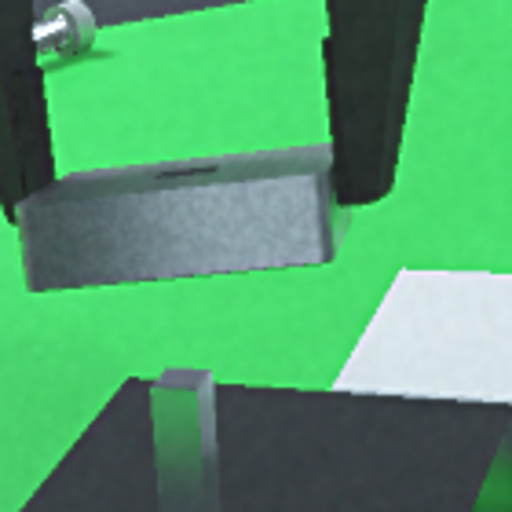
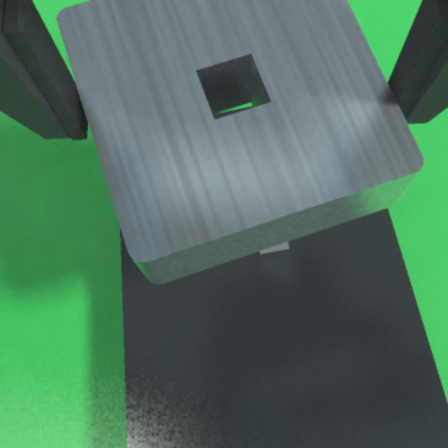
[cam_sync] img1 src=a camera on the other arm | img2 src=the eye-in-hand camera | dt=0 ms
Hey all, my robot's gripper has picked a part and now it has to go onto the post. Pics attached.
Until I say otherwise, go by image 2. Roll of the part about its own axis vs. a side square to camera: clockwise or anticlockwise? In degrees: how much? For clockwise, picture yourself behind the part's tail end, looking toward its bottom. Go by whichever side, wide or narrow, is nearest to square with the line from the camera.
17 degrees anticlockwise
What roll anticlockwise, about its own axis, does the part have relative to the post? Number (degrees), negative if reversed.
11
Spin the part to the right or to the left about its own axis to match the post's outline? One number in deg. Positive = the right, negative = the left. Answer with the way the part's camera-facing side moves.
-11
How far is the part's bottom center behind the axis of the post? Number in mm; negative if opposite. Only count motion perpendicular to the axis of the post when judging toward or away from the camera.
-3.2
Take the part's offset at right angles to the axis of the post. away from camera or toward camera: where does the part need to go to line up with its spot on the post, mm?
away from camera, 3.2 mm
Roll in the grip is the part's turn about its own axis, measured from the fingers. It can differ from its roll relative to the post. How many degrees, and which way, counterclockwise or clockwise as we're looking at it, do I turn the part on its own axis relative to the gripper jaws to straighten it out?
17 degrees clockwise
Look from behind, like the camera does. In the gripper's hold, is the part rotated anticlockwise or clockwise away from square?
It's rotated anticlockwise by 17 degrees.
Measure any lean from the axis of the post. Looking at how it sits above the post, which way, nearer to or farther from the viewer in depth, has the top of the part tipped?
Toward the viewer
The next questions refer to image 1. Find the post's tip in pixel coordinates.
(181, 376)
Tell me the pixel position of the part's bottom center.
(196, 255)
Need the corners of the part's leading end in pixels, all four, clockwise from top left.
(22, 294), (80, 248), (353, 219), (334, 263)
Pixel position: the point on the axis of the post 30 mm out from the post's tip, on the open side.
(167, 170)
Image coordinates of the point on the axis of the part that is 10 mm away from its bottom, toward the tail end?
(188, 182)
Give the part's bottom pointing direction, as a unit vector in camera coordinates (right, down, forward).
[0.13, 0.97, 0.22]
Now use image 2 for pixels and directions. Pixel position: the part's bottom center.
(235, 131)
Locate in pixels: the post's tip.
(259, 175)
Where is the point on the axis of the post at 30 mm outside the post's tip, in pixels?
(232, 44)
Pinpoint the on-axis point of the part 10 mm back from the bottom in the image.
(233, 92)
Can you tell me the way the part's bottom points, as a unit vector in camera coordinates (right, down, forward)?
[-0.01, 0.25, 0.97]
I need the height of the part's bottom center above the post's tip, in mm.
16.9
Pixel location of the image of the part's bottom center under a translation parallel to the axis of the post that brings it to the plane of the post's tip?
(250, 192)
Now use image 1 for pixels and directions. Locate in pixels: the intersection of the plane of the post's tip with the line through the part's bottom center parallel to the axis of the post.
(203, 368)
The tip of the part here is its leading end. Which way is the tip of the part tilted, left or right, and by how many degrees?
Right, 3 degrees
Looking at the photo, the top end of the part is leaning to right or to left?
left
